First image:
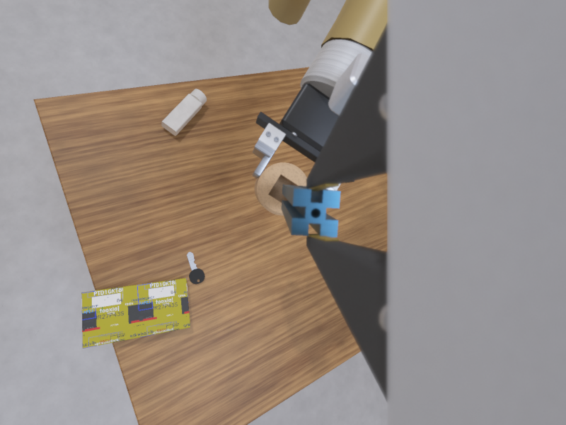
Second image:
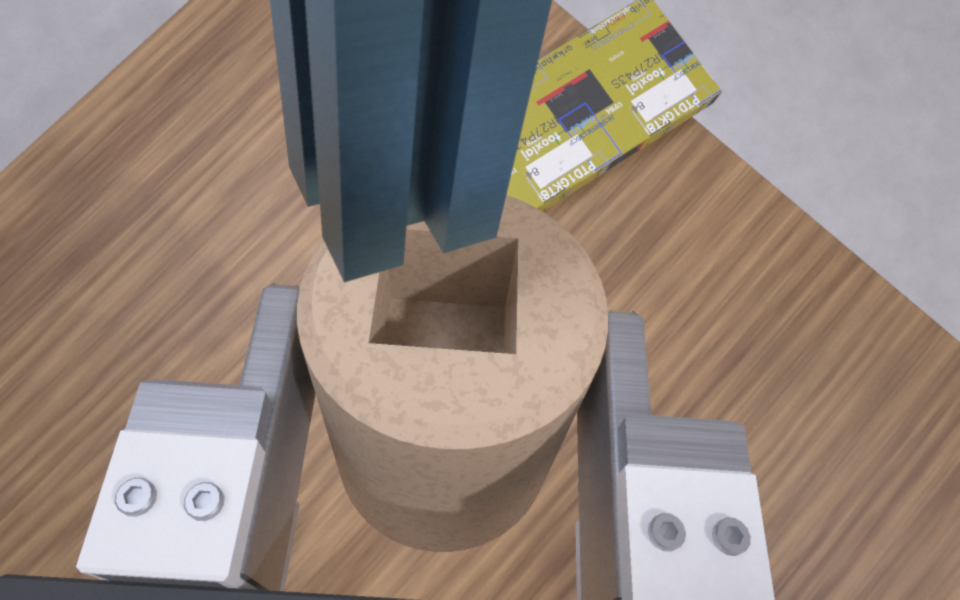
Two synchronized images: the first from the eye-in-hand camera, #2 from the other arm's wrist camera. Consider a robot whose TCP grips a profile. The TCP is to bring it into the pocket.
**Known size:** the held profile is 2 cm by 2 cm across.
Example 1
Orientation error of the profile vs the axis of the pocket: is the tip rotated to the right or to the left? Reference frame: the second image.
left

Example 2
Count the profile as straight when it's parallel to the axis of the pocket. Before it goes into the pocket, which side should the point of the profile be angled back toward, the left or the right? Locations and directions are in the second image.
It should be angled back toward the right.

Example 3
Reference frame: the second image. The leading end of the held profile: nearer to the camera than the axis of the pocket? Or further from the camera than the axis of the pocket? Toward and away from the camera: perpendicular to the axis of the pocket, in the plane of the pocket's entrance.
further

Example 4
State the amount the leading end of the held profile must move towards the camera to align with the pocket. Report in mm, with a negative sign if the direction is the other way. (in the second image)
2.1

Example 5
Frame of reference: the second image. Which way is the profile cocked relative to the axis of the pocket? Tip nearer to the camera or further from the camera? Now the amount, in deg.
nearer, 3°

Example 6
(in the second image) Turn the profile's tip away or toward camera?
away

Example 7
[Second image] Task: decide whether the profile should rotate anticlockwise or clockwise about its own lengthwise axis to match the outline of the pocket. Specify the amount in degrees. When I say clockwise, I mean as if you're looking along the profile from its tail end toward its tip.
clockwise, 29°

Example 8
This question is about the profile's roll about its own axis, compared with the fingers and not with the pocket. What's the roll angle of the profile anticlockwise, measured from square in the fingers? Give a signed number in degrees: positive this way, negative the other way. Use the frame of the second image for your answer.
-3

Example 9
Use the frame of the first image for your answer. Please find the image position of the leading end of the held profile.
(294, 197)

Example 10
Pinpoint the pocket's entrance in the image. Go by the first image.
(284, 190)

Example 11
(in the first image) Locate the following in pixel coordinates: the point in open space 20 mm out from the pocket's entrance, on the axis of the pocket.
(287, 191)

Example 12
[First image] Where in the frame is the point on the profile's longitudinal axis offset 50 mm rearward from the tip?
(299, 201)

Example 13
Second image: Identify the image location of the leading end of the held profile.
(391, 202)

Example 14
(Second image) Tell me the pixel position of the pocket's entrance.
(447, 287)

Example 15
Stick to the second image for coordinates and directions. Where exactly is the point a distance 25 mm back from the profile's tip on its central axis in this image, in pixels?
(400, 22)

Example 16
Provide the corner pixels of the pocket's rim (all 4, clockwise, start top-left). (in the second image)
(386, 227), (518, 238), (516, 354), (368, 343)

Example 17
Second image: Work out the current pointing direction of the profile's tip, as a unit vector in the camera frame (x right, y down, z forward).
[-0.14, 0.59, 0.80]

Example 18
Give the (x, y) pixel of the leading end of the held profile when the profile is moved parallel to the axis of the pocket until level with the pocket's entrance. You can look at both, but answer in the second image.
(395, 275)

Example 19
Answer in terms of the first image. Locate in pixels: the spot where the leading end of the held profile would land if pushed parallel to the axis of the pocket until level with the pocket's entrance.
(291, 196)

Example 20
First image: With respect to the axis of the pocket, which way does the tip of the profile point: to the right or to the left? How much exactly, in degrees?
right, 5°
